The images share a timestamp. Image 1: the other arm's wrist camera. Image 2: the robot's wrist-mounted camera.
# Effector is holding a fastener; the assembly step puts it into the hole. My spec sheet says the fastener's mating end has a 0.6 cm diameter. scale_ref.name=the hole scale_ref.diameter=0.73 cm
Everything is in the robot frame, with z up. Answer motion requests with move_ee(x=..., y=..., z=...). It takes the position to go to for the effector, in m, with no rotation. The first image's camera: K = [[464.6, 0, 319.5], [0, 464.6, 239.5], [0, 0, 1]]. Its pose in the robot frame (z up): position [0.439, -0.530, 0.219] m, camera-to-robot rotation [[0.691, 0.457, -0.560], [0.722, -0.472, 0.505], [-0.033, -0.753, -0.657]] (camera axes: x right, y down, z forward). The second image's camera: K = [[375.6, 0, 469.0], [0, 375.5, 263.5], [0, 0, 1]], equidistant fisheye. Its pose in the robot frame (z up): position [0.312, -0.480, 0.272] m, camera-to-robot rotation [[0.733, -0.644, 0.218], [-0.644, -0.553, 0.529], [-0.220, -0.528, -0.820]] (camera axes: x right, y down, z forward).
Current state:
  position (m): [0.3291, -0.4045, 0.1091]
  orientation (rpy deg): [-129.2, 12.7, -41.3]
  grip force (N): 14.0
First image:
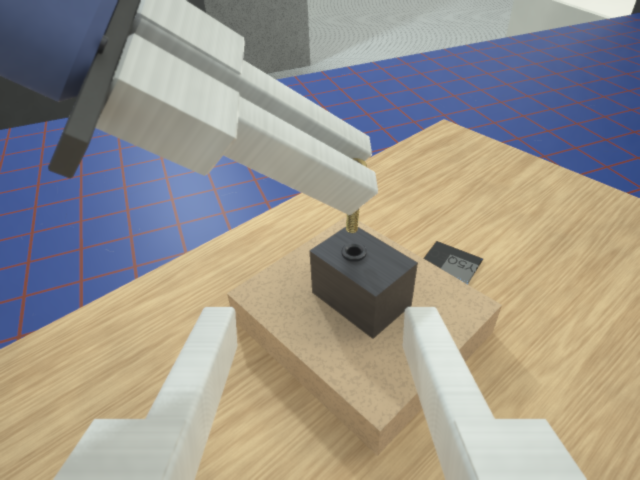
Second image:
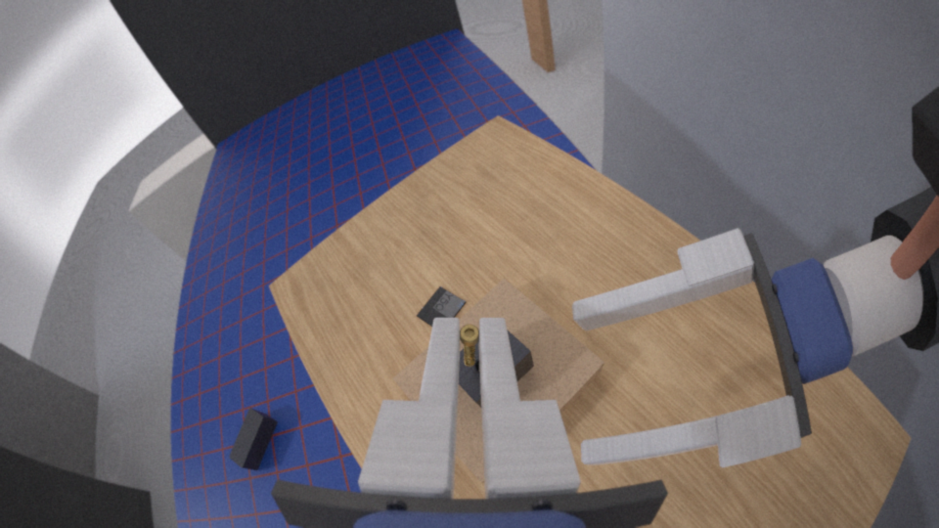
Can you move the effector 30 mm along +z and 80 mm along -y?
move_ee(x=0.3291, y=-0.4845, z=0.1391)
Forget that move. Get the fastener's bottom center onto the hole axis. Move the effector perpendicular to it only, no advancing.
move_ee(x=0.3331, y=-0.4071, z=0.1091)
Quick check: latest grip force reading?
14.0 N
